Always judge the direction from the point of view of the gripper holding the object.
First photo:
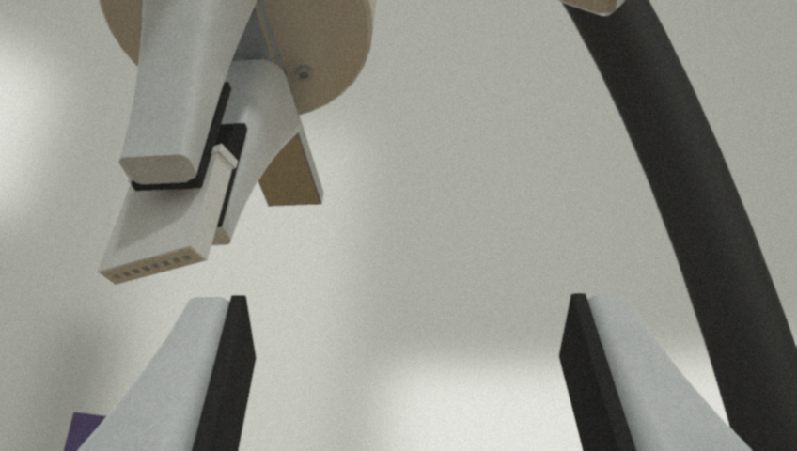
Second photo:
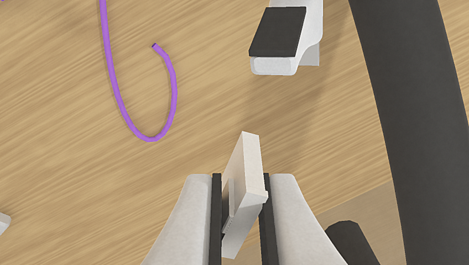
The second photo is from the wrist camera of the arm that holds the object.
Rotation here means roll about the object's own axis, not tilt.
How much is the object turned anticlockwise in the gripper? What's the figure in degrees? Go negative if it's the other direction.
-19
